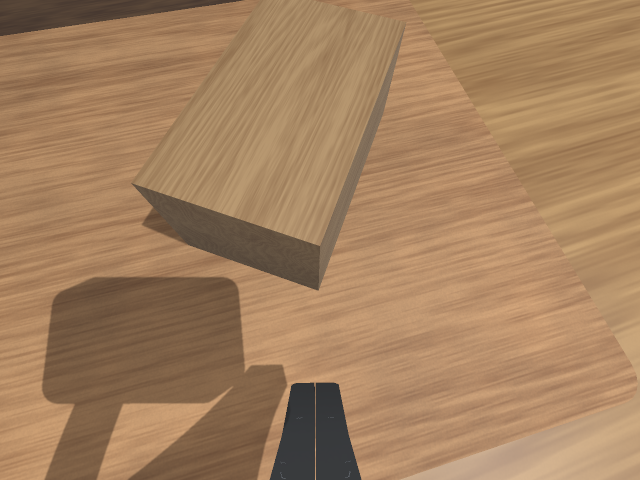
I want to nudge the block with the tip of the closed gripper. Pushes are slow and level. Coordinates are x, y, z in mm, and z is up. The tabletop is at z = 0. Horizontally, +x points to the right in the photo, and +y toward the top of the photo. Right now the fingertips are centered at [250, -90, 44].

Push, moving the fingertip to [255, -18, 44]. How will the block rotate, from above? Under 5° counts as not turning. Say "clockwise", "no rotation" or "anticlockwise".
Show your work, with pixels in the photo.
The push goes from [315, 392] to [329, 171].
In the photo, it goes mostly up.
The center of mass is at [292, 138]. Projected to the push's height, it's at [289, 107].
The push's line passes right of the center of mass.
Pushing up, right of the center of mass, turns it counterclockwise.
Answer: anticlockwise

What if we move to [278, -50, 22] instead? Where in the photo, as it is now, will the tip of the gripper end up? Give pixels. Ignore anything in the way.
[388, 274]

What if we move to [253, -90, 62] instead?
[327, 395]

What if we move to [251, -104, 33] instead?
[316, 444]
